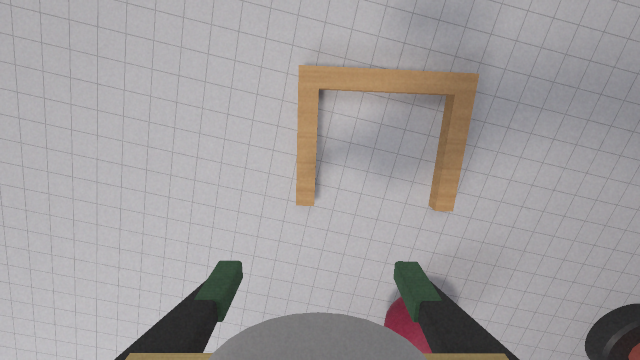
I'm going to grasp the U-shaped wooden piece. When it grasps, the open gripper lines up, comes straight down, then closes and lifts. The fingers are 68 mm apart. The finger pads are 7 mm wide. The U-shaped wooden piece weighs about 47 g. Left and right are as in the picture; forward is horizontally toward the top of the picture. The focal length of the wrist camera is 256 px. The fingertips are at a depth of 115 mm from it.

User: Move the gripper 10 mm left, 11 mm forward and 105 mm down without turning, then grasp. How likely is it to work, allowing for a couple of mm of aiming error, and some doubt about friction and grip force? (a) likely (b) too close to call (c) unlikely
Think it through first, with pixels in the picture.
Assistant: Open fingertips: (265, 183) and (347, 183)
Their height above the table: 21 mm
Way in: clear.
Between the pads: nothing. They close 6 mm short of it.
Answer: c

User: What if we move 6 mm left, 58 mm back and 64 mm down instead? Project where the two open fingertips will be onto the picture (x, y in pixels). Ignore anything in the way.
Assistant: (265, 286) and (356, 286)

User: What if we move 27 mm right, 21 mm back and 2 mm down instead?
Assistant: (304, 305) and (445, 305)
